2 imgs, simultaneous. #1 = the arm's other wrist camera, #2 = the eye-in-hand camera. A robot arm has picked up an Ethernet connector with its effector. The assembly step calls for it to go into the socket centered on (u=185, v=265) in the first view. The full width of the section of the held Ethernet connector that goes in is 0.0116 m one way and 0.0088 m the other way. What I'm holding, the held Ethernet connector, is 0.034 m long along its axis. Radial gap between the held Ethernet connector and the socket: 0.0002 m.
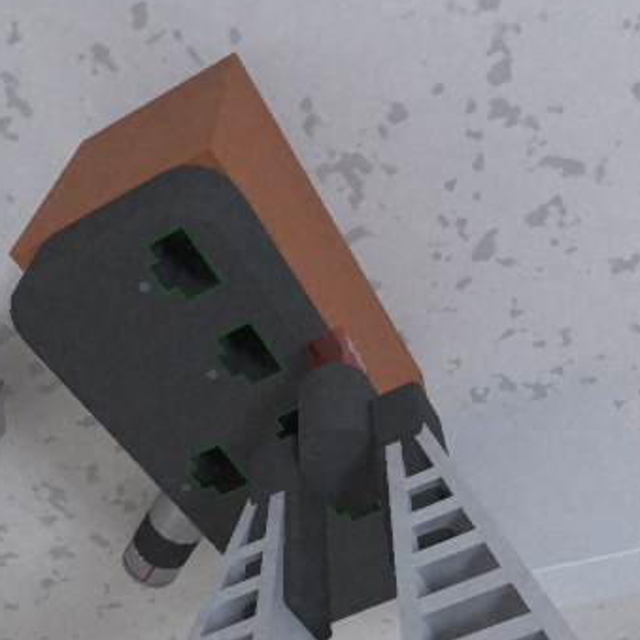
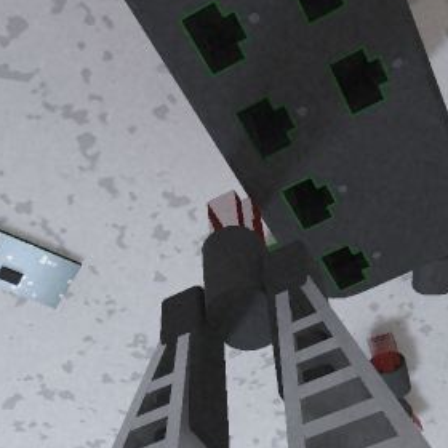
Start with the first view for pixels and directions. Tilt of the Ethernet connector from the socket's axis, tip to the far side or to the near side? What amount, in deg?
1 deg to the far side
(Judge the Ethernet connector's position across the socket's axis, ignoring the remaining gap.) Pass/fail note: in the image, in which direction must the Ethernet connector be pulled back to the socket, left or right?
Left
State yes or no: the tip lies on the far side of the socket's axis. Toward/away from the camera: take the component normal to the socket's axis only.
Yes
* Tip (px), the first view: x=339, y=355
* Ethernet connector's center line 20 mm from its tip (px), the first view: x=343, y=418
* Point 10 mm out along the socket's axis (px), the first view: x=178, y=292
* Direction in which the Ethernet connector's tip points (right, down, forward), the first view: [-0.05, -0.57, 0.82]
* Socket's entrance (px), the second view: x=343, y=268
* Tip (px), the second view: x=232, y=214
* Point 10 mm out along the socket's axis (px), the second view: x=351, y=295
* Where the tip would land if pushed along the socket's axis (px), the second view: x=232, y=209
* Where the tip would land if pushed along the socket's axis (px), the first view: x=339, y=349
